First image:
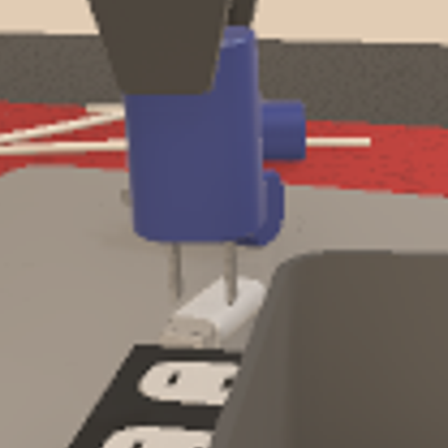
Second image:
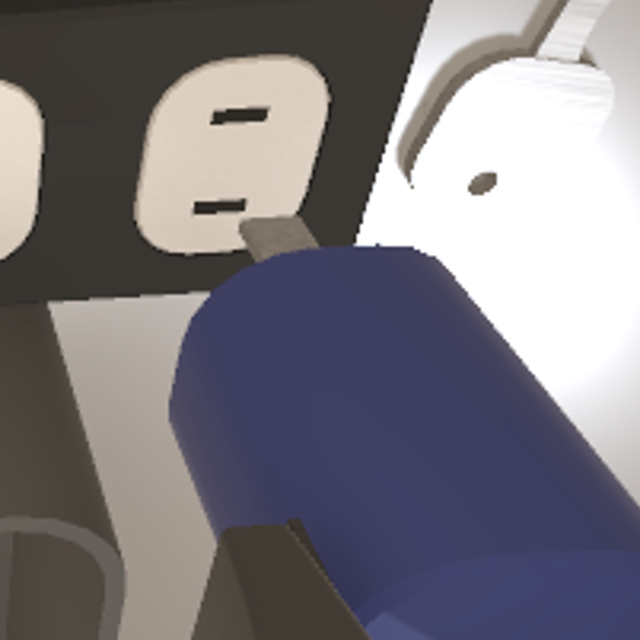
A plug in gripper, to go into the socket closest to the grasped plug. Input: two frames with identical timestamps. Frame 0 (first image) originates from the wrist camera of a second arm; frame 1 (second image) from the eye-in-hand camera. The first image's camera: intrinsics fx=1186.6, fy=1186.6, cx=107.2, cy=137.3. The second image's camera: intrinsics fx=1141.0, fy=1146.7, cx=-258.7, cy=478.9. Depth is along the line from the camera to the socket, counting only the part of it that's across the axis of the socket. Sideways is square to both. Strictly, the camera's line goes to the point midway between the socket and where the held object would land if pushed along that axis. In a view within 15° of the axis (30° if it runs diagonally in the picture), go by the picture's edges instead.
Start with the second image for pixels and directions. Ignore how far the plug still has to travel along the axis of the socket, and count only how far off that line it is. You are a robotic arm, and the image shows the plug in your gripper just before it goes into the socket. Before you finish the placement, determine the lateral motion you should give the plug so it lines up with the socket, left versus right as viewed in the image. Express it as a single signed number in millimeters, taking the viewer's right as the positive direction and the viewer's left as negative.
+3.2 mm

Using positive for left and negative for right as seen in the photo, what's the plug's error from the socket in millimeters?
+3.2 mm
